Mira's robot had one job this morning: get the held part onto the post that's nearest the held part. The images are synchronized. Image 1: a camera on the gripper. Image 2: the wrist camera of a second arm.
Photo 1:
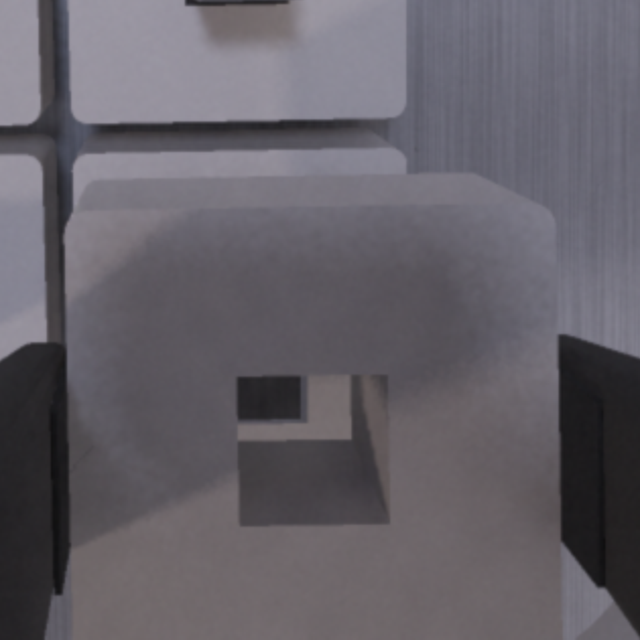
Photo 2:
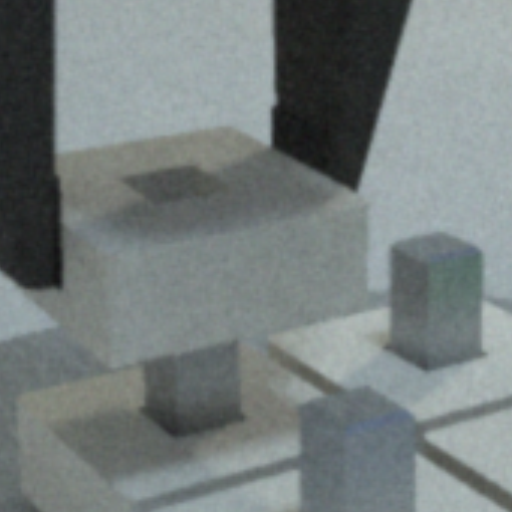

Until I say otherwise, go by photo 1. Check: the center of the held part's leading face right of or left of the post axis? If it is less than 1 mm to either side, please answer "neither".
Right

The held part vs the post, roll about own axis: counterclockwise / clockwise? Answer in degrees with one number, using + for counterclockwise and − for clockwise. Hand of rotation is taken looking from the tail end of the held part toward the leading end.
0

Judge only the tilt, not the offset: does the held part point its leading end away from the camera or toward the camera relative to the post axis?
Away

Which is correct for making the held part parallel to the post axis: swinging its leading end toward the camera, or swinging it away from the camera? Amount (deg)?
3° toward
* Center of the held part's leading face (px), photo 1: [287, 377]
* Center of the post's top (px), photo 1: [257, 378]
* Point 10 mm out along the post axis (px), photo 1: [267, 418]
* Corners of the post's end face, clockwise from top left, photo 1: [214, 337], [299, 336], [300, 419], [216, 420]
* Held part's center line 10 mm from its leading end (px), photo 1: [300, 414]
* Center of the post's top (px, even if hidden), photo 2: [189, 298]
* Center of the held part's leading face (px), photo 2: [175, 287]
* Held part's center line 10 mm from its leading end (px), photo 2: [175, 231]
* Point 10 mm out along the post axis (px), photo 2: [187, 242]
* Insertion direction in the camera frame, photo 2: [0.02, 0.96, 0.28]
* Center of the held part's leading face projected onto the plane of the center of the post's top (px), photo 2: [176, 304]
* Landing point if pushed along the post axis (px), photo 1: [283, 366]
